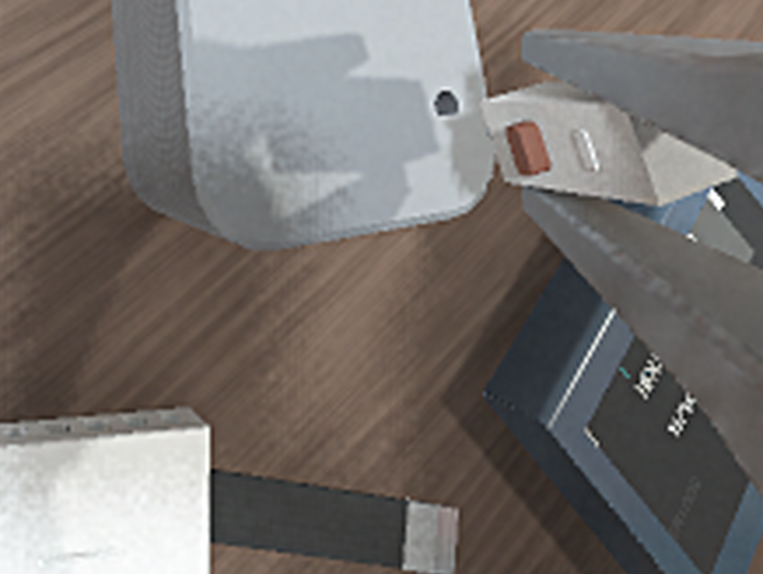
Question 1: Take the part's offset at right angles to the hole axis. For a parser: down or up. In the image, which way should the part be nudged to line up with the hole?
up
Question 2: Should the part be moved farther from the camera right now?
No
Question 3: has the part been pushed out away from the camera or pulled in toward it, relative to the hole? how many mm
pushed out away from the camera, 1.2 mm
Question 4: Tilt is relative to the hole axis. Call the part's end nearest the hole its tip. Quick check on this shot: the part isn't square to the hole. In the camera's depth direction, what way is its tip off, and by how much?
Away from the camera, 4.4°
